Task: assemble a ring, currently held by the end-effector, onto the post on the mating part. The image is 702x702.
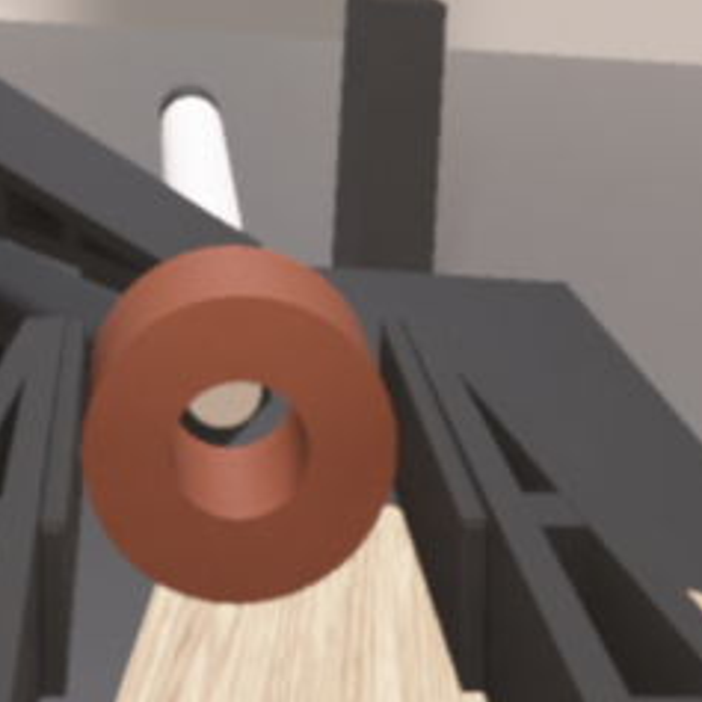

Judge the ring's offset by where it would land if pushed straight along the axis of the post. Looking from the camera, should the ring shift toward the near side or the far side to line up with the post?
Far side
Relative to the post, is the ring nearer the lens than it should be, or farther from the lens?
Nearer
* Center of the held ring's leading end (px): (230, 386)
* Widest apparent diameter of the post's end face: 75 px
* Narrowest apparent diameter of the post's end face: 73 px
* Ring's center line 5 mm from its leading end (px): (234, 417)
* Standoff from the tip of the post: 25 mm
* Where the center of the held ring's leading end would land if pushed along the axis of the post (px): (213, 262)
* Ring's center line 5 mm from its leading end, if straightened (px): (234, 417)
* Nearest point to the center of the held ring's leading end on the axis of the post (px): (241, 542)
